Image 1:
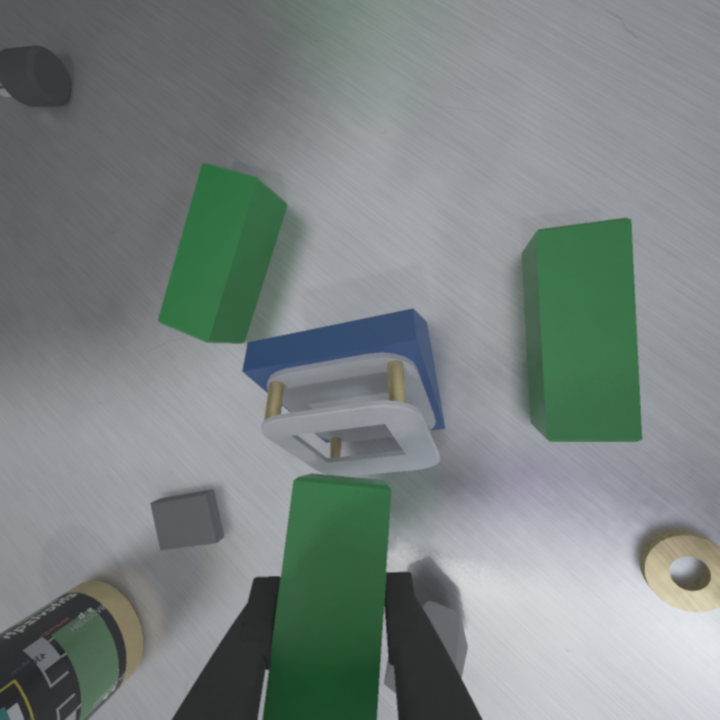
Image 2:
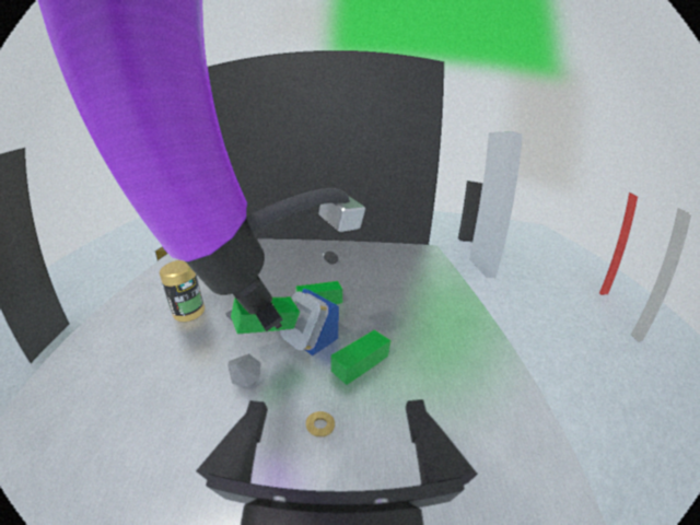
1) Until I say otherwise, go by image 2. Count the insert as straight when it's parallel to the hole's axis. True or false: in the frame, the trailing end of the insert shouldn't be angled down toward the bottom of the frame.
True
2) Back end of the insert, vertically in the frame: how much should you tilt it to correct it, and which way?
10°, up
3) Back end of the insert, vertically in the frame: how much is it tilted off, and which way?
10°, down
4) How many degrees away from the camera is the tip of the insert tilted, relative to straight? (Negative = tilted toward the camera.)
-15°
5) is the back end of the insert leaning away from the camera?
yes
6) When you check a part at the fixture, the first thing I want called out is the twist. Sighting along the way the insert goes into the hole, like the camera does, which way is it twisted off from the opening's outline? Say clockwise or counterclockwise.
clockwise
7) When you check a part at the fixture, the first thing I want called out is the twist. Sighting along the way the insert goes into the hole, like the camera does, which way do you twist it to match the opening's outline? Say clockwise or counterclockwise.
counterclockwise
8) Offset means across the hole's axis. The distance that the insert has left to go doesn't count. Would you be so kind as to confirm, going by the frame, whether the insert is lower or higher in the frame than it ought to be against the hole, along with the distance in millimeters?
Higher, 3.8 mm
